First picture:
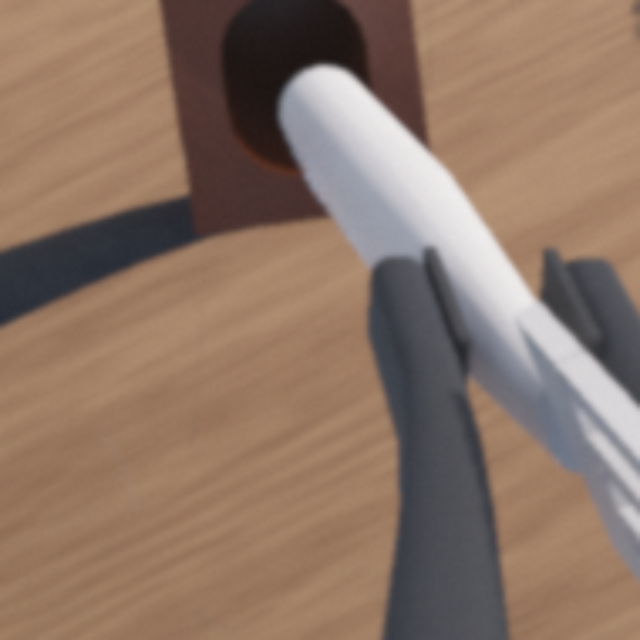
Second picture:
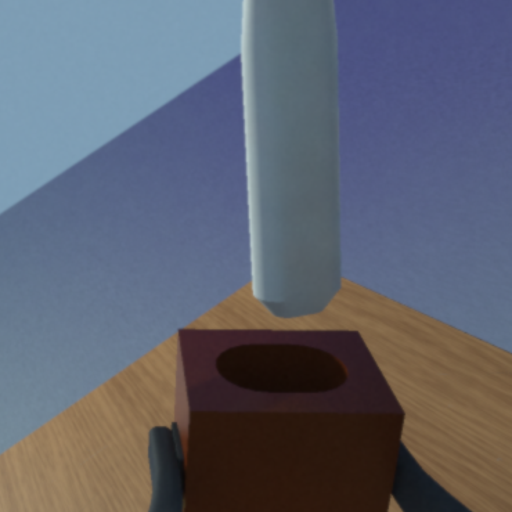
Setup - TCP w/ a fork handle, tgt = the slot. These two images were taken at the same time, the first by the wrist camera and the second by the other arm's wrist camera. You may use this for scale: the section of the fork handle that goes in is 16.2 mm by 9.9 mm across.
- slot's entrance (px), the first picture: (296,81)
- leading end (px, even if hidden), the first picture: (327,127)
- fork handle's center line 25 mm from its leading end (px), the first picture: (371,179)
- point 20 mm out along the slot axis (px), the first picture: (310,137)
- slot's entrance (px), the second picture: (280,367)
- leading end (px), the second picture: (297,310)
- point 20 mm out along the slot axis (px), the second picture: (290,268)
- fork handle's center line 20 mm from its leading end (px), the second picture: (294,203)
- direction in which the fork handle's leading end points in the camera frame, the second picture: [0.10, 0.95, 0.30]
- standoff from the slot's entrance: 10.5 mm
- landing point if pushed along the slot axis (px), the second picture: (292,360)
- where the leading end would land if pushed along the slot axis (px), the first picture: (319,98)

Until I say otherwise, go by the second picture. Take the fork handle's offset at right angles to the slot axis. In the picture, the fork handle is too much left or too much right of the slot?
Too much right

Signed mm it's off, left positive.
-1.9 mm

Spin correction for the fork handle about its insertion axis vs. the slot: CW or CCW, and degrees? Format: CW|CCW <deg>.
CW 15

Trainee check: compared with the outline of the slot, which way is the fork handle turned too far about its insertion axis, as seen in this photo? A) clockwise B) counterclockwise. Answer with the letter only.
B

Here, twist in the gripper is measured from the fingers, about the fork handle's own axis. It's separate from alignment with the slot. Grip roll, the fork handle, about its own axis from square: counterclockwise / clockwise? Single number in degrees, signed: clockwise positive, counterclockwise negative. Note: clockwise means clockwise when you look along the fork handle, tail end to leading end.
-25

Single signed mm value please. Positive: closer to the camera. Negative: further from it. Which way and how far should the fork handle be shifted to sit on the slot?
3.0

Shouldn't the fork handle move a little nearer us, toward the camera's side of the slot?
Yes

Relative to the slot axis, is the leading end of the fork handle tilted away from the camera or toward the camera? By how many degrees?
5 degrees toward

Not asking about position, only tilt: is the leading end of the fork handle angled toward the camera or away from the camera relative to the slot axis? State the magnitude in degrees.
5 degrees toward

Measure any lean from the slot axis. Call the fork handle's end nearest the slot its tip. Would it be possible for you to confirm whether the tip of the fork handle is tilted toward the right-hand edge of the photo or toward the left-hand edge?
It is tilted toward the right-hand edge.

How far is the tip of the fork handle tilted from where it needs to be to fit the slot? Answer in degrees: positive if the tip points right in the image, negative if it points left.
+7°
